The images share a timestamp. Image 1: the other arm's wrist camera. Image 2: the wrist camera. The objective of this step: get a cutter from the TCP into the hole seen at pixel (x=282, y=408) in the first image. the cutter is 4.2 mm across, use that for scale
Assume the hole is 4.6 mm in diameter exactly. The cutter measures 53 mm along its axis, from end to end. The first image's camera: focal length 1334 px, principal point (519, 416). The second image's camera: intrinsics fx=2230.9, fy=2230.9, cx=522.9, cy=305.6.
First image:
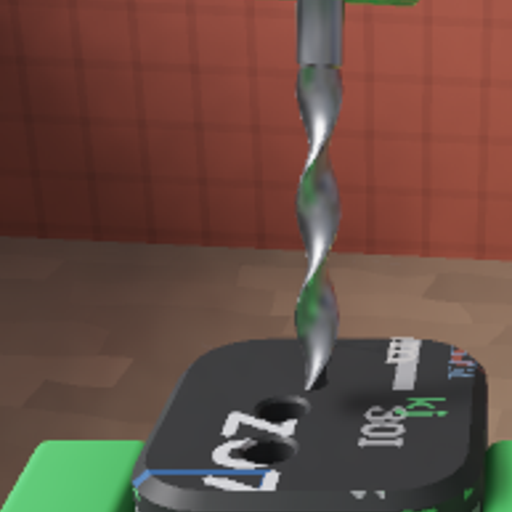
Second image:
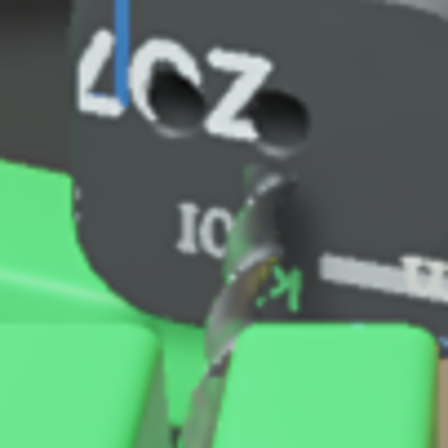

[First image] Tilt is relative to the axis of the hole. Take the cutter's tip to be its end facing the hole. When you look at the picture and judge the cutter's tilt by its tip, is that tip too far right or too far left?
The tip is too far left.
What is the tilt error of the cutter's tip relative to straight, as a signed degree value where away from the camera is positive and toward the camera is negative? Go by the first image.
-11.3°
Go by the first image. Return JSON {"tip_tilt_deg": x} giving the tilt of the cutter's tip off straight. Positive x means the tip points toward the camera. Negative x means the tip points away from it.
{"tip_tilt_deg": 11.3}
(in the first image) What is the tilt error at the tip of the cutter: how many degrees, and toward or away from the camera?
11.3° toward the camera
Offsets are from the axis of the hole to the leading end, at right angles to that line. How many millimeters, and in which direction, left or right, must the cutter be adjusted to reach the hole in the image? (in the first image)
3.3 mm, left
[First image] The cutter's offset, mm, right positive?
3.3 mm
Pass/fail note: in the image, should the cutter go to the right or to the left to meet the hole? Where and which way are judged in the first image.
To the left
